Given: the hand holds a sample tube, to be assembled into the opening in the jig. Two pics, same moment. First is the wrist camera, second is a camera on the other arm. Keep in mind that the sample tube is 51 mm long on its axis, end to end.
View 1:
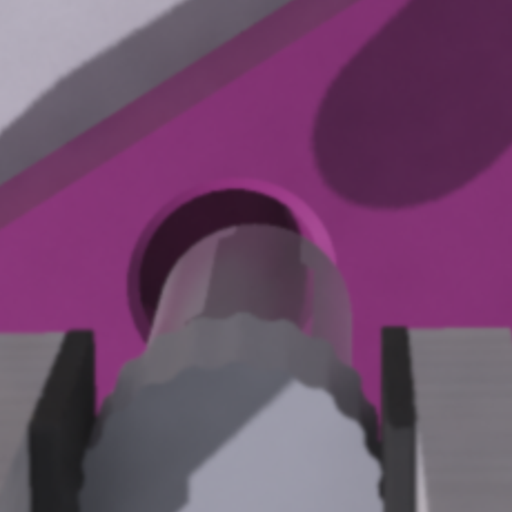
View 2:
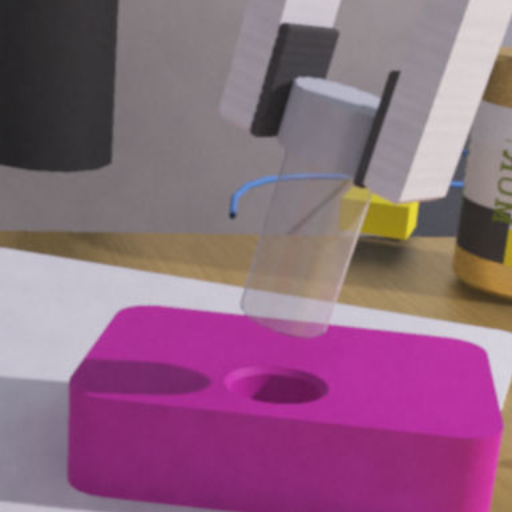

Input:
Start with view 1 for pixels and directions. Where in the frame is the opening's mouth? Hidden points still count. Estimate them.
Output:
(233, 281)
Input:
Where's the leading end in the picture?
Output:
(256, 313)
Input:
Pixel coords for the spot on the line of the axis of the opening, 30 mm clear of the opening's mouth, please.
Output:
(279, 348)
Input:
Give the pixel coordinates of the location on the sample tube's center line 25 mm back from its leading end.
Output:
(245, 395)
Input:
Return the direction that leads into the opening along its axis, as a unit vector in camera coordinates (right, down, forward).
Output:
[-0.27, -0.11, 0.96]
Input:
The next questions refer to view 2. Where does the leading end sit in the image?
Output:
(282, 319)
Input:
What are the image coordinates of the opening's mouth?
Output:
(276, 384)
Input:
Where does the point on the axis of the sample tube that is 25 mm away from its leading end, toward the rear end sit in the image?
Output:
(315, 216)
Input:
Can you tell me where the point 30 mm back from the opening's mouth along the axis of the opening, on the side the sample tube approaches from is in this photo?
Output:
(288, 257)
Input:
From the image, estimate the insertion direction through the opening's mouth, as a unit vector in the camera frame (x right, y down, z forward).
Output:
[-0.10, 0.92, 0.38]
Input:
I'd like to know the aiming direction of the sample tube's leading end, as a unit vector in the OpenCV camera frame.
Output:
[-0.30, 0.86, 0.42]
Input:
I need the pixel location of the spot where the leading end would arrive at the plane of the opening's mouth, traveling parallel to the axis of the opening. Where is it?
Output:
(276, 384)
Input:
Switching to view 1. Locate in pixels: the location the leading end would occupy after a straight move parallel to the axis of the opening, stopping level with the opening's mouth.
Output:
(233, 280)
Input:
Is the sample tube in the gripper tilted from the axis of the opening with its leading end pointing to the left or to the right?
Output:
right
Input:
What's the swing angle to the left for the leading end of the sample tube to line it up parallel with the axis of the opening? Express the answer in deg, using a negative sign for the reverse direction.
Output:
11.8
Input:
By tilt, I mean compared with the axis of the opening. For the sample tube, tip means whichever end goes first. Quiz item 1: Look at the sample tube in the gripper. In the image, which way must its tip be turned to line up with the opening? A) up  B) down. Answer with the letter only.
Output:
B
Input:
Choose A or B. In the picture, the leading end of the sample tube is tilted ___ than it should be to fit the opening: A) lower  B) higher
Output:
B
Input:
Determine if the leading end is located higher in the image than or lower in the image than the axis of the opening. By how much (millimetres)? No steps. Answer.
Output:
0 mm
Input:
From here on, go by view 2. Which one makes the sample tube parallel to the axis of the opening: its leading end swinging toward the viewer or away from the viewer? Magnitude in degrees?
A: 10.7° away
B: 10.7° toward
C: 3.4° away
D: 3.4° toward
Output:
D
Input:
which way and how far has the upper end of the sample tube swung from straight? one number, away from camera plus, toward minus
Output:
-3.4°
